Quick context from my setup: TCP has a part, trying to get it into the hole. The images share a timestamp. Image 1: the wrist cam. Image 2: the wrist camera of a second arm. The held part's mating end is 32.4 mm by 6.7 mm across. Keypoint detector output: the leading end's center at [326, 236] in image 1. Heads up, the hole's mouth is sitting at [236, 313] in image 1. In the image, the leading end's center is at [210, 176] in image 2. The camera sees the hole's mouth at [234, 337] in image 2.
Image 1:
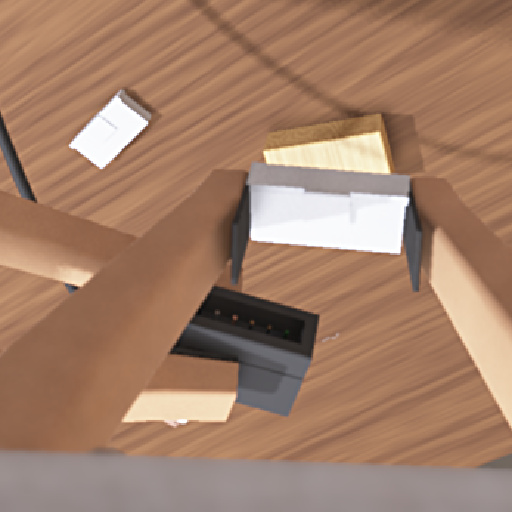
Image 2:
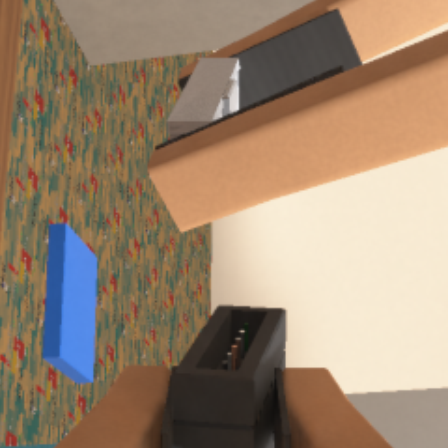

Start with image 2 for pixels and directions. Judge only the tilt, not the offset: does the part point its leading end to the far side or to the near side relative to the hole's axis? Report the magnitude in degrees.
far side, 13 deg
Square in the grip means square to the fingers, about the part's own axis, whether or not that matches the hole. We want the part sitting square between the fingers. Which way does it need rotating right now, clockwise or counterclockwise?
It needs rotating counterclockwise, by 4°.
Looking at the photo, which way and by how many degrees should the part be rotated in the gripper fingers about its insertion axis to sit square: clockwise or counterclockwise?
counterclockwise, 4°
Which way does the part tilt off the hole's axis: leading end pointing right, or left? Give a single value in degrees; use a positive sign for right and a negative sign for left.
3
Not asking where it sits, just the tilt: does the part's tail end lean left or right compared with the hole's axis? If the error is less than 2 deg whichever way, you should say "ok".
left
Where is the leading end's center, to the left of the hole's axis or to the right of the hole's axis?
left
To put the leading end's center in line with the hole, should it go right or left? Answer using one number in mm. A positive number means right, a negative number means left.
4
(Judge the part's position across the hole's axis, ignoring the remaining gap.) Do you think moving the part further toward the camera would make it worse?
No
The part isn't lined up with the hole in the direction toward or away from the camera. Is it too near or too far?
Too far
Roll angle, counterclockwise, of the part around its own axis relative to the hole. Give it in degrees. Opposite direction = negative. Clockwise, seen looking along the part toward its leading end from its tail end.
2
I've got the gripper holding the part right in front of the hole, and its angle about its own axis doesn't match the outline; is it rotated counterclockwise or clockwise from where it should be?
It's rotated 2° counterclockwise from where it should be.
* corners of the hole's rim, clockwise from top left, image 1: [172, 282], [306, 320], [301, 344], [163, 305]
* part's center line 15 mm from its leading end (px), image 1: [328, 185]
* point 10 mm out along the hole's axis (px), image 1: [244, 286]
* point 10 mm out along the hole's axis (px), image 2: [234, 281]
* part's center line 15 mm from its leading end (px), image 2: [206, 96]
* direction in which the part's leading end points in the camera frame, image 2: [0.04, 0.89, 0.46]
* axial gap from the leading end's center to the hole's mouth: 25 mm
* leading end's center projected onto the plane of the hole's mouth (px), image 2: [210, 311]
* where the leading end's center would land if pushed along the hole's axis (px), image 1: [299, 306]
